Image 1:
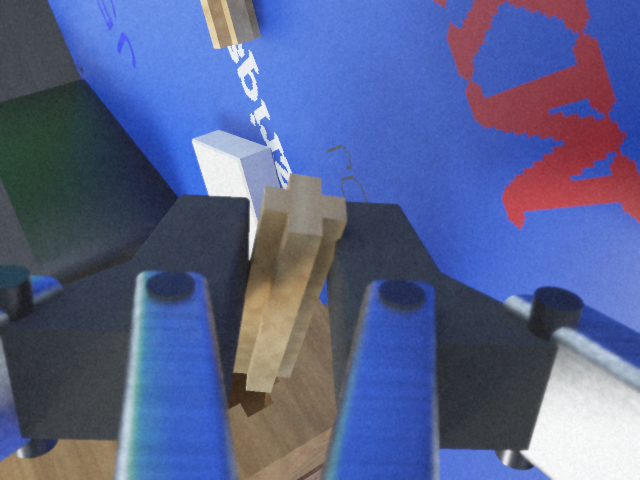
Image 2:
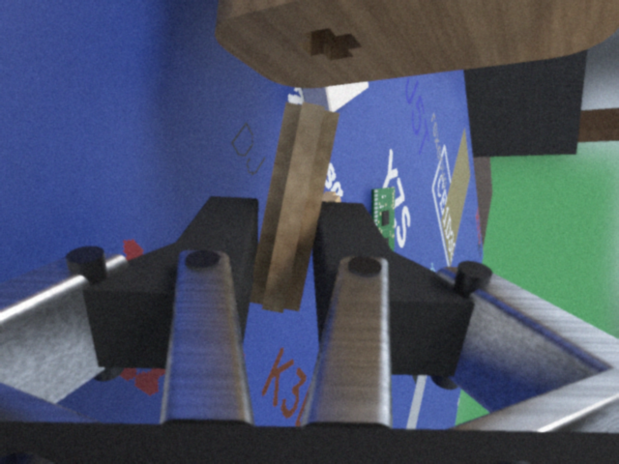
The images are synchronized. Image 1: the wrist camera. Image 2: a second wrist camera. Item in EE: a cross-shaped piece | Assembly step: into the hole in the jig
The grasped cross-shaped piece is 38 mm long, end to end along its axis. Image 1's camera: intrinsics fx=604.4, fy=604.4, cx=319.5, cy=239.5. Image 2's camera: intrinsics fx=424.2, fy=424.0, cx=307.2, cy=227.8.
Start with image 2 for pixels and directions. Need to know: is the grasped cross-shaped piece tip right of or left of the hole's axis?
left
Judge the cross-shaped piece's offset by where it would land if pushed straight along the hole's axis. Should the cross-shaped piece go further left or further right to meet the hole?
right
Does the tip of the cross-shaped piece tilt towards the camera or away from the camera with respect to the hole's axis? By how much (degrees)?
towards, 8°
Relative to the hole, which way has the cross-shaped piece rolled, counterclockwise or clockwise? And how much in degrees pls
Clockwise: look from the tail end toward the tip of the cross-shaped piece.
clockwise, 33°
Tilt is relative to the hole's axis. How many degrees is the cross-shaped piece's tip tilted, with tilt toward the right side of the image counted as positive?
6°
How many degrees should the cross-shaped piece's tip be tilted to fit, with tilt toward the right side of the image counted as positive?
-6°
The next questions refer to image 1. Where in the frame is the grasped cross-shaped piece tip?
(260, 364)
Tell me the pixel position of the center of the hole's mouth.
(246, 383)
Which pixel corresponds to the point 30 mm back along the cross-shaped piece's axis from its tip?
(294, 244)
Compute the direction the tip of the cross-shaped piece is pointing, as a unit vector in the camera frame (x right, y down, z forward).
[-0.22, 0.66, 0.72]
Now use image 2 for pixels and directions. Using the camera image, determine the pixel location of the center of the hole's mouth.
(329, 45)
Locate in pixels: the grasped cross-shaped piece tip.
(312, 109)
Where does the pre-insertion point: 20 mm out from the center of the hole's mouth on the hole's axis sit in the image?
(320, 148)
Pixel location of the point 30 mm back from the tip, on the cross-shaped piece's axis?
(281, 266)
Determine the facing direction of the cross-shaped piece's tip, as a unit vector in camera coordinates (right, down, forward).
[0.20, -0.98, -0.08]
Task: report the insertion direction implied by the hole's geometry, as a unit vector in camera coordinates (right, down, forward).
[0.09, -0.99, 0.06]
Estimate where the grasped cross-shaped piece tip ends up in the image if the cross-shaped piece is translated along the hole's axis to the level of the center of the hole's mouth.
(319, 40)
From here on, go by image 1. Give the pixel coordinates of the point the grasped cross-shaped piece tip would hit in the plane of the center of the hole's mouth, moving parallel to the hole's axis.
(257, 392)
